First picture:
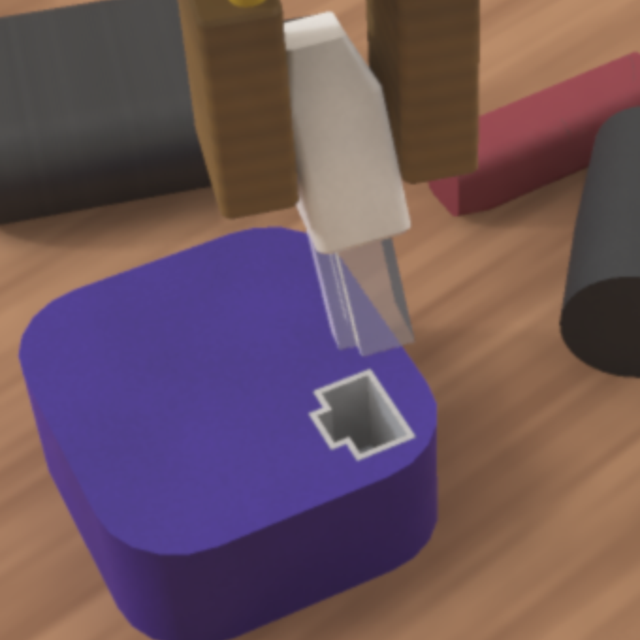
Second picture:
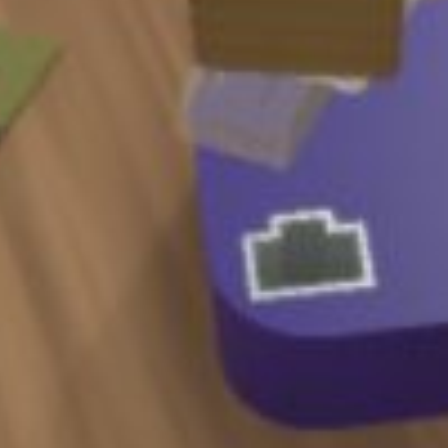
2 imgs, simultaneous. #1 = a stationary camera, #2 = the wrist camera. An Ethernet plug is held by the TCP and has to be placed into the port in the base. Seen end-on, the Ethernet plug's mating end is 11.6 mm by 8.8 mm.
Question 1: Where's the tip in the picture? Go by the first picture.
x=379, y=330

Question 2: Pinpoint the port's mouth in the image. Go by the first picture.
x=363, y=414

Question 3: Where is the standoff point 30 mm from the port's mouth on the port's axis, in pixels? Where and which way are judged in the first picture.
x=354, y=255

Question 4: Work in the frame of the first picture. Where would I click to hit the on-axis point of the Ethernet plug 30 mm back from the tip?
x=326, y=102

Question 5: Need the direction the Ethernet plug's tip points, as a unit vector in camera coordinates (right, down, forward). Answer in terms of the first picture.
[0.18, 0.84, 0.51]

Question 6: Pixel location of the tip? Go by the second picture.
x=232, y=131

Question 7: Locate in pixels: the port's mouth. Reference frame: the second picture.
x=308, y=260

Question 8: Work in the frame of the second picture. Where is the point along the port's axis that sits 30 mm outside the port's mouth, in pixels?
x=304, y=86

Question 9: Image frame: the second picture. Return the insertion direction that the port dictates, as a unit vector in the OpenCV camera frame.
[0.00, 0.60, 0.80]

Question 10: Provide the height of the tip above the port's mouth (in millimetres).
23.7 mm

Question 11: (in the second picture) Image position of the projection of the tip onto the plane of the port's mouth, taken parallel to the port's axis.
x=242, y=264

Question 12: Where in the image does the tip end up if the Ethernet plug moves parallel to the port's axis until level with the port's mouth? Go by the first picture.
x=384, y=452

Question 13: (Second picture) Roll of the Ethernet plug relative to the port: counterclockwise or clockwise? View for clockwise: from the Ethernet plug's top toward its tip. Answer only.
Clockwise

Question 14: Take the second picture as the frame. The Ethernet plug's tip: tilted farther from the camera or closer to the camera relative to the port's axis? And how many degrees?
Closer, 2.2 degrees

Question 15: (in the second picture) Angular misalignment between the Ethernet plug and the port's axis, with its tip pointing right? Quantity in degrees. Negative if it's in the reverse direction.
-21.9

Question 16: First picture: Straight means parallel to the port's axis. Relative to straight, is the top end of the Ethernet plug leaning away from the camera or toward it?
It leans 20.1 degrees away from the camera.

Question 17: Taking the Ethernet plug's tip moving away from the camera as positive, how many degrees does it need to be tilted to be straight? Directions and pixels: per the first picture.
20.1°
